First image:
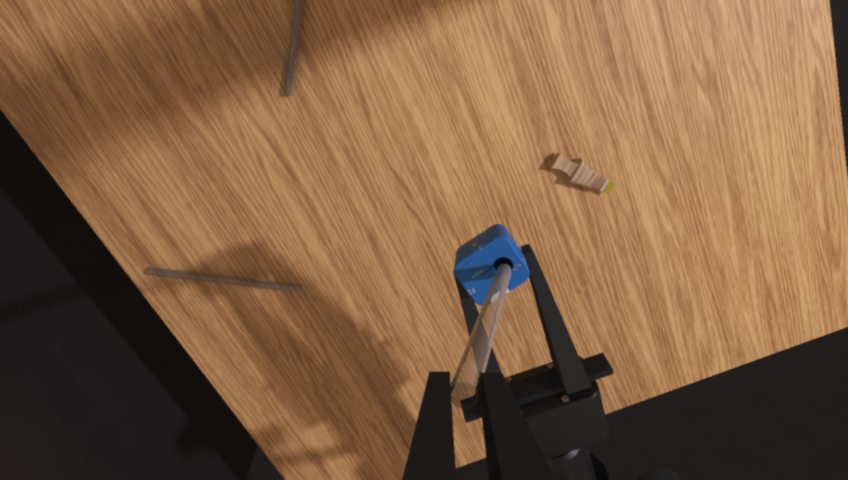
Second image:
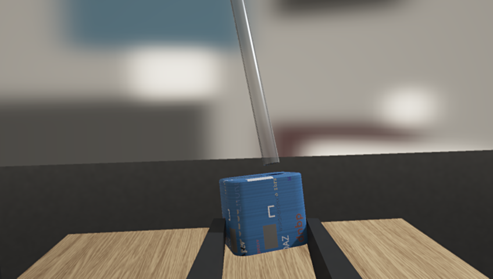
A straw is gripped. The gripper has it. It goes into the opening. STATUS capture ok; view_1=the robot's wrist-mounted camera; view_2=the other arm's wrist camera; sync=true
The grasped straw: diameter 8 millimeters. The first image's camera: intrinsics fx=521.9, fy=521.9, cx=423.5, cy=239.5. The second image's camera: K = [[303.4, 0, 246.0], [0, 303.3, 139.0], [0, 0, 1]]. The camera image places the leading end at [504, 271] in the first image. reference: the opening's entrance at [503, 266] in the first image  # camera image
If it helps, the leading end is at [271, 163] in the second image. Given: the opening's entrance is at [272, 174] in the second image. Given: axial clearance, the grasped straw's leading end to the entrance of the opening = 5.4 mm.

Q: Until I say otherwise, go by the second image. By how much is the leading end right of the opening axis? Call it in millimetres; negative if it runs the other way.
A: 0.2
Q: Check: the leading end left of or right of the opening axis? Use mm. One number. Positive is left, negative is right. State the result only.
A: -0.2
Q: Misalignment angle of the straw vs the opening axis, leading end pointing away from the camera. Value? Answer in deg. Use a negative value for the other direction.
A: -7
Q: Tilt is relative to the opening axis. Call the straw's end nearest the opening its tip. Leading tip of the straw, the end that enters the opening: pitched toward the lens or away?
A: Toward the lens
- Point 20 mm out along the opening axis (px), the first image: [505, 278]
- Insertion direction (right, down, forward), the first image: [0.09, -0.25, 0.96]
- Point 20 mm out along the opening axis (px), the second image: [268, 134]
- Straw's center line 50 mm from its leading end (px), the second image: [252, 71]
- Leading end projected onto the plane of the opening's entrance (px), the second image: [272, 174]
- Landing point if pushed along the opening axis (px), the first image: [503, 268]
